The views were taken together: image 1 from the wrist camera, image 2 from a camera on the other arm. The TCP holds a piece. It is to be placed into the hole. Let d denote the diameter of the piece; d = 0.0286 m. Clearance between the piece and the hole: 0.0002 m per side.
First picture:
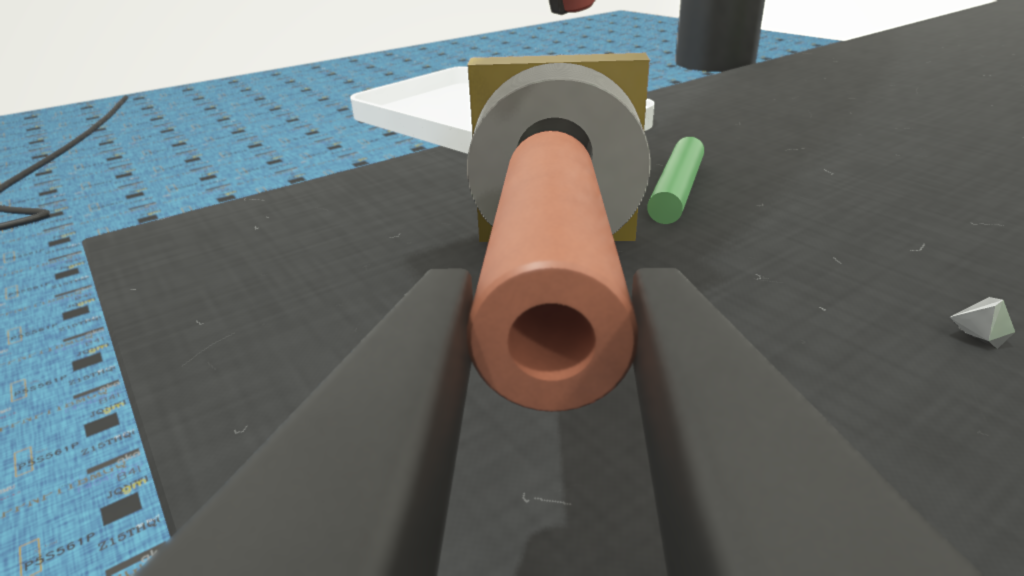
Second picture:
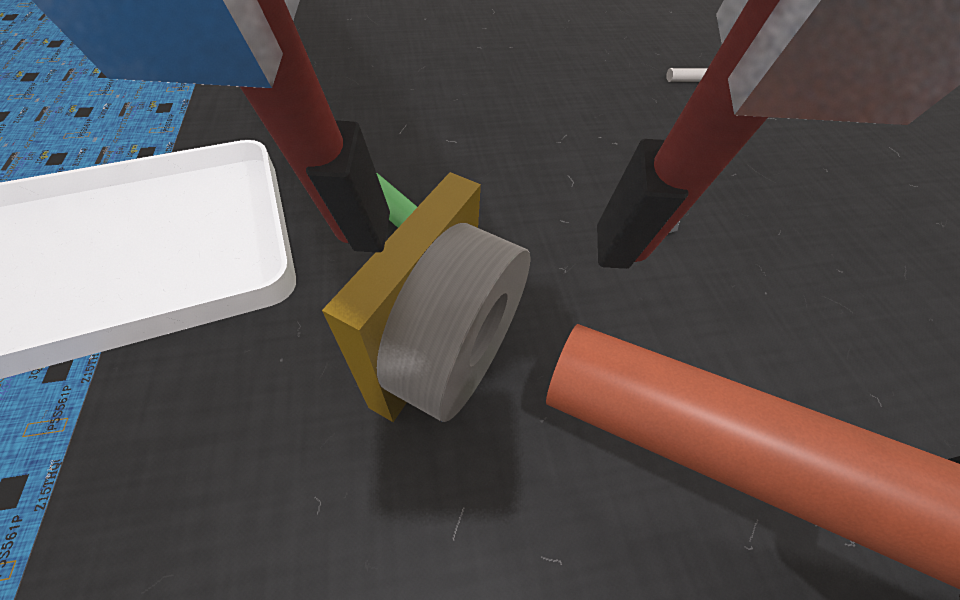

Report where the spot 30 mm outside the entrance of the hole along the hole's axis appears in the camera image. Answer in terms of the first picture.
(554, 186)
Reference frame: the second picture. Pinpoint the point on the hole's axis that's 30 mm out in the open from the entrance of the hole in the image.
(566, 368)
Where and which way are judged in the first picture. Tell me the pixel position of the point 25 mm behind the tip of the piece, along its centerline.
(550, 194)
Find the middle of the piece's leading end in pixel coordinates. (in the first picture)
(550, 174)
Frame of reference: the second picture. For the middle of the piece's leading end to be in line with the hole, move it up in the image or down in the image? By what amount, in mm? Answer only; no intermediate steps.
0.6 mm down
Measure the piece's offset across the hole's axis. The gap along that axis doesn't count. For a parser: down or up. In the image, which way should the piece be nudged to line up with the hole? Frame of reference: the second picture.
down
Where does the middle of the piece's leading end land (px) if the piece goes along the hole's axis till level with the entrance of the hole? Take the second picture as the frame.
(488, 327)
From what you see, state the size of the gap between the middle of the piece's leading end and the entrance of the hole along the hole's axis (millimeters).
28.3
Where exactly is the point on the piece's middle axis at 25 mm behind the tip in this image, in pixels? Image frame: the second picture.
(638, 394)
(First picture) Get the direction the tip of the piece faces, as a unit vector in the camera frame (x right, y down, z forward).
[0.07, -0.41, 0.91]
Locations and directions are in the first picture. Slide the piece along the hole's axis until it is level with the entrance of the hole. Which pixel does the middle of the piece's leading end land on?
(550, 146)
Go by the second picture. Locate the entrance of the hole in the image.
(489, 329)
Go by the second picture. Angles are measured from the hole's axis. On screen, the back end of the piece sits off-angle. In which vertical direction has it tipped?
Up
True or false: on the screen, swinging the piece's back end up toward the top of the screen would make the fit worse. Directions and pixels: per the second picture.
True
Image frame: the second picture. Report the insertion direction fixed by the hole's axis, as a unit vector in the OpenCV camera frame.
[-0.88, -0.42, 0.23]
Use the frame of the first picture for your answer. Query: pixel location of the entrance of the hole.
(554, 155)
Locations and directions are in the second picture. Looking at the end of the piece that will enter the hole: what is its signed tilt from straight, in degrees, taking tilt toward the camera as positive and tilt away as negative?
-7°
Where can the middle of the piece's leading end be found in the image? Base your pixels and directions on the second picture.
(563, 364)
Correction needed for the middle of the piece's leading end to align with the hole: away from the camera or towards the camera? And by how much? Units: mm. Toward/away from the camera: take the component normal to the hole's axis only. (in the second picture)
3.9 mm away
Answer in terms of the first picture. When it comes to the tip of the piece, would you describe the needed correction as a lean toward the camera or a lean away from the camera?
Toward
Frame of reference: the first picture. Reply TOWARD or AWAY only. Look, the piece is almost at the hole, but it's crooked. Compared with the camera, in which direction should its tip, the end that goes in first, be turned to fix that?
TOWARD
